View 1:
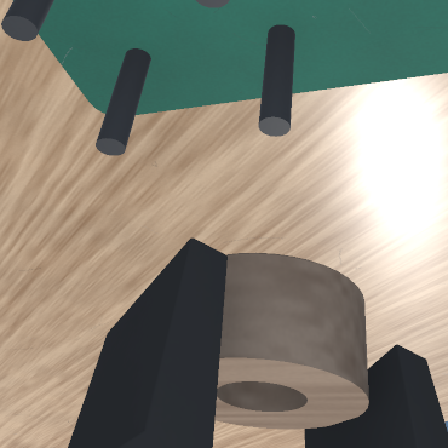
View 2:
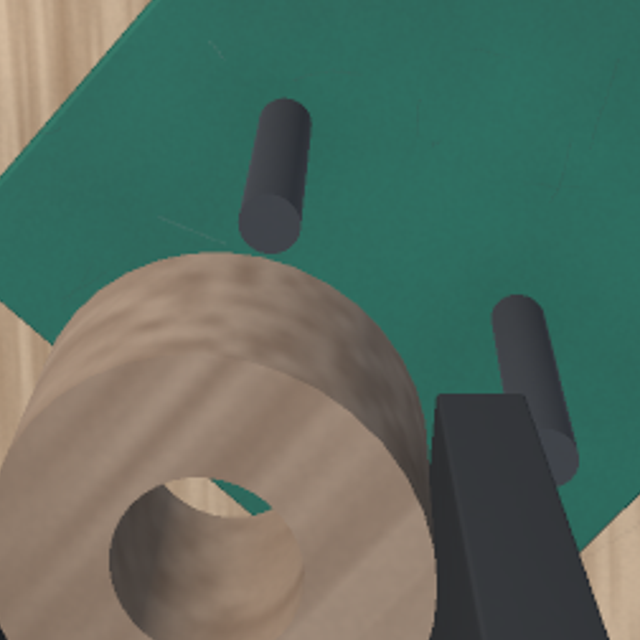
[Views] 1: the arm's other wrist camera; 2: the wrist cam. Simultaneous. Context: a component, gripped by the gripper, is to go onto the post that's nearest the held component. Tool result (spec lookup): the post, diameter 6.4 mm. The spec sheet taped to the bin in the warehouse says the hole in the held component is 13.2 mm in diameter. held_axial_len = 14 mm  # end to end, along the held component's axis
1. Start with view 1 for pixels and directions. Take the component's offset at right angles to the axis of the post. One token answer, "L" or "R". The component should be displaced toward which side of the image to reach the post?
L
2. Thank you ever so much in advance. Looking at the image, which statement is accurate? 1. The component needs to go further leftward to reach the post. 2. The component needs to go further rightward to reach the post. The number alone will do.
1
